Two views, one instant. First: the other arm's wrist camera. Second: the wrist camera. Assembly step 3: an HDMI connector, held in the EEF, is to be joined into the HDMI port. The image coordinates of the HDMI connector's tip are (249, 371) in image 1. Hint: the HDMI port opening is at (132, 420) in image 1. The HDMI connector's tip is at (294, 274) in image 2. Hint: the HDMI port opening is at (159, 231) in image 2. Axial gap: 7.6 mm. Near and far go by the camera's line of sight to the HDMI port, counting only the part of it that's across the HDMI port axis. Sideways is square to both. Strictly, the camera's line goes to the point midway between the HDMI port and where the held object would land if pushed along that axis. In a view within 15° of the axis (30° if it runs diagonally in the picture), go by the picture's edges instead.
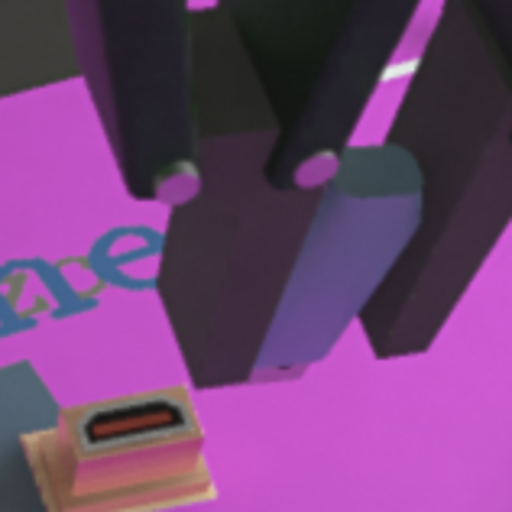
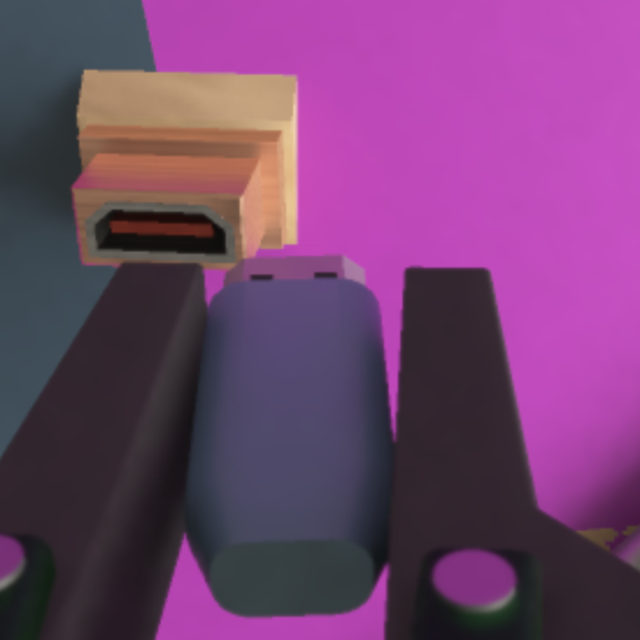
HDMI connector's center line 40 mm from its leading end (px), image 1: (366, 185)
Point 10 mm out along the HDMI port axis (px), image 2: (134, 275)
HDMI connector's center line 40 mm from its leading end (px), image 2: (292, 554)
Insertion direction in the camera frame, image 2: [0.12, -0.50, 0.86]
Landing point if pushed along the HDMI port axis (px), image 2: (305, 241)
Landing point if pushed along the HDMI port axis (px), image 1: (239, 401)

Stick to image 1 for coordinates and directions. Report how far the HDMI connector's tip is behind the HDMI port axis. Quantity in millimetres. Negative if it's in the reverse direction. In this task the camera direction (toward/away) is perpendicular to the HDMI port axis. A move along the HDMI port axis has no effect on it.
+8

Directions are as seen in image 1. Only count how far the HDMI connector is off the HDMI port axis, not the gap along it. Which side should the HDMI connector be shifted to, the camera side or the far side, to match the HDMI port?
The camera side, 8 mm.

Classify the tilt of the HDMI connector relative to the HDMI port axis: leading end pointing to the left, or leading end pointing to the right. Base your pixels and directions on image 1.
Left

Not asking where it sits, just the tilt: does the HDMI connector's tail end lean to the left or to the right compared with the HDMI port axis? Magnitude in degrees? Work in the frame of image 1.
Right, 9 deg

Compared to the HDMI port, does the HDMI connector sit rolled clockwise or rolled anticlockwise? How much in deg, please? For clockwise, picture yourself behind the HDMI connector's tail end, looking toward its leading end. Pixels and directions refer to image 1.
0 deg

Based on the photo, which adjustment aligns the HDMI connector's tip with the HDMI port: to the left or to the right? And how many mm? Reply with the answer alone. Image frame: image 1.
Left, 14 mm

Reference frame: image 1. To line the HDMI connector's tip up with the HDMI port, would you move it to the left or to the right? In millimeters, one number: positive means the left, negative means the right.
+14

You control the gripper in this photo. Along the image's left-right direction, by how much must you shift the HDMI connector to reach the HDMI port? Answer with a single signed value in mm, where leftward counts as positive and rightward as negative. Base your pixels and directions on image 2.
+14 mm
